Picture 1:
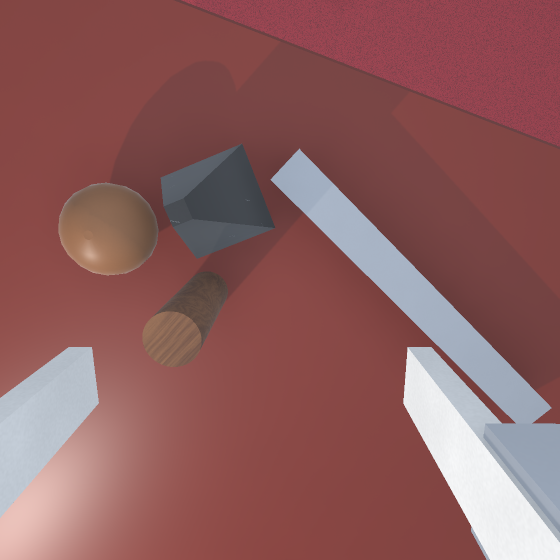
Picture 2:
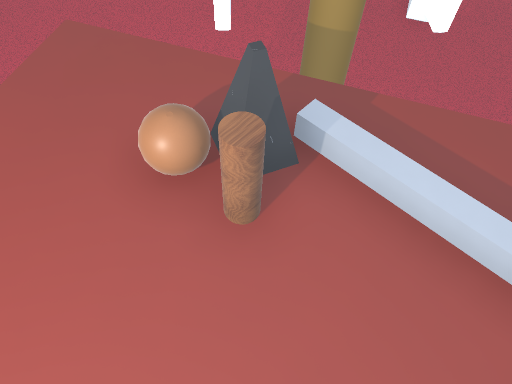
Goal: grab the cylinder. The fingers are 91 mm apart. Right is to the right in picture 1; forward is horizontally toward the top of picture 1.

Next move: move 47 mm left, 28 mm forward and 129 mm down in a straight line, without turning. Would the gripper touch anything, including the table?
Yes
